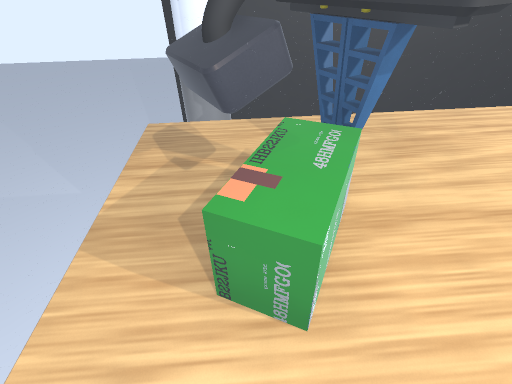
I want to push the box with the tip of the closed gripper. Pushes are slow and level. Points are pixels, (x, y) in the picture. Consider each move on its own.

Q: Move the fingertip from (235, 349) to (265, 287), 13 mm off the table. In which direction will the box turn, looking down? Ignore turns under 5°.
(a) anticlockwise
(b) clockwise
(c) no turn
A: c

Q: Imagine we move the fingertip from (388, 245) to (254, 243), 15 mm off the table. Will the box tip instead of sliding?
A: No

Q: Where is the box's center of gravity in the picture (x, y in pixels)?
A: (294, 206)

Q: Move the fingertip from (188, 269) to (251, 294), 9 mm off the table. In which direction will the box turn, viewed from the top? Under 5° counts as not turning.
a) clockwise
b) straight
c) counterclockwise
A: c

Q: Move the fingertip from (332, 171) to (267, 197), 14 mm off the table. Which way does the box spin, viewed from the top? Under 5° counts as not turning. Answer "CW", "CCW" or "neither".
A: CCW

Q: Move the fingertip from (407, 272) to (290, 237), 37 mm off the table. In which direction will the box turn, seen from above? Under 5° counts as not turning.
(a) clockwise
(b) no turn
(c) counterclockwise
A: a

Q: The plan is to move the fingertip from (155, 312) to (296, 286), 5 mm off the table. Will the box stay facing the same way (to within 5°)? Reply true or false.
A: false

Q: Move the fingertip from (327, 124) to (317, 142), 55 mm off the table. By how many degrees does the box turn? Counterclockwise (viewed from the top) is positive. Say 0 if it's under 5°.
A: 0
